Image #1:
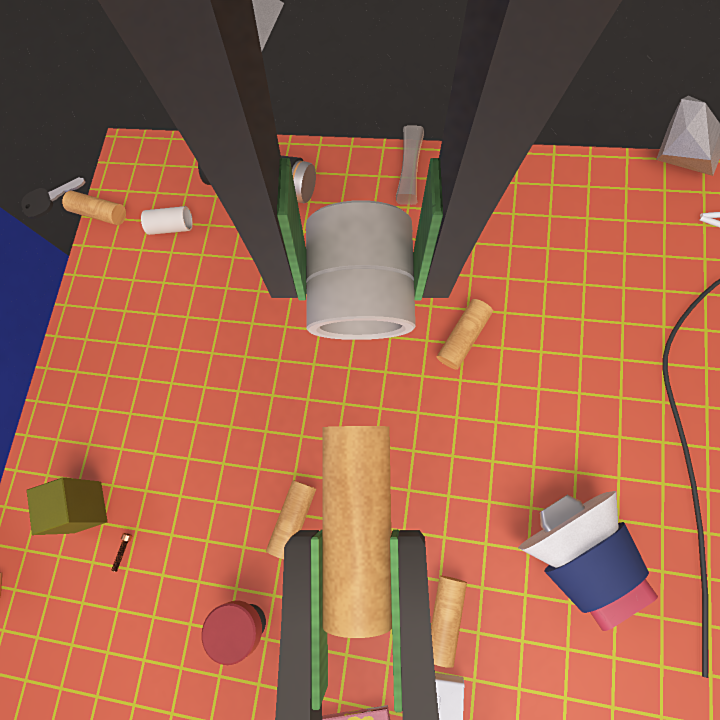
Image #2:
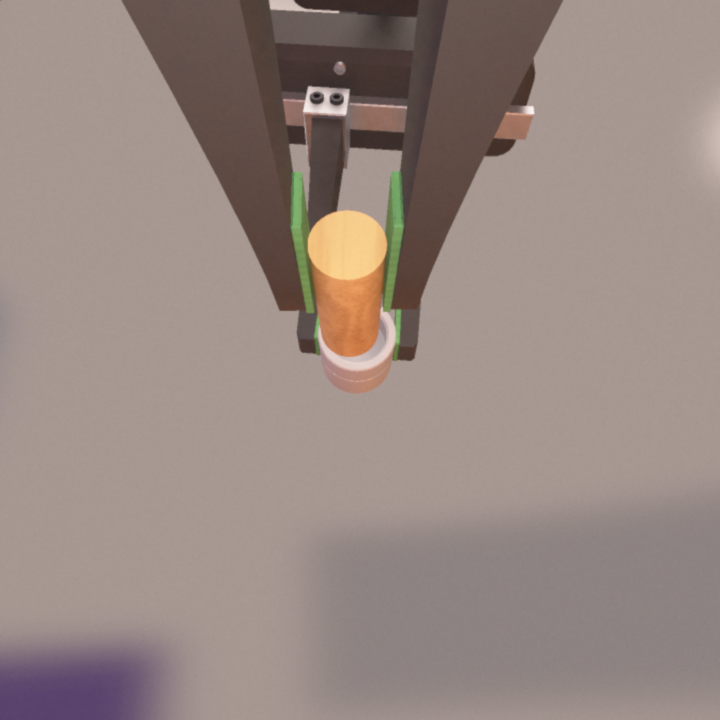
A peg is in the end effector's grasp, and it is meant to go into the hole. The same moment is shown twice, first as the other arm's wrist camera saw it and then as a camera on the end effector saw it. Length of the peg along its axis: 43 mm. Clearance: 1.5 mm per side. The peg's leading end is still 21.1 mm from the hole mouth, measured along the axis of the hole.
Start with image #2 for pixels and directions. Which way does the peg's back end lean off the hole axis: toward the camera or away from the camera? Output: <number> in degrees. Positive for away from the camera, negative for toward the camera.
0

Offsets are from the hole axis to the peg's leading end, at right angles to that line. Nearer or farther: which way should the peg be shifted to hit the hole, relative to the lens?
Farther

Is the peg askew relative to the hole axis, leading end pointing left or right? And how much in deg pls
0°
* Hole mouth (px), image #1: (361, 330)
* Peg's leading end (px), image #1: (356, 427)
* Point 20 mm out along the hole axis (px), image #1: (362, 420)
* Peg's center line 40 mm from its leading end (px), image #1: (357, 610)
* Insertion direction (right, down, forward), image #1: [-0.02, -0.99, 0.15]
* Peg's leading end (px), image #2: (349, 330)
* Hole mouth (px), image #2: (357, 333)
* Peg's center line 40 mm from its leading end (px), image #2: (347, 252)
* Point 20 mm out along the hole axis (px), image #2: (357, 306)
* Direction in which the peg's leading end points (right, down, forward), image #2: [-0.01, 0.33, 0.94]
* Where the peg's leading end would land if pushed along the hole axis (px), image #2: (350, 356)
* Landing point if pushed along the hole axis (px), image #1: (354, 336)
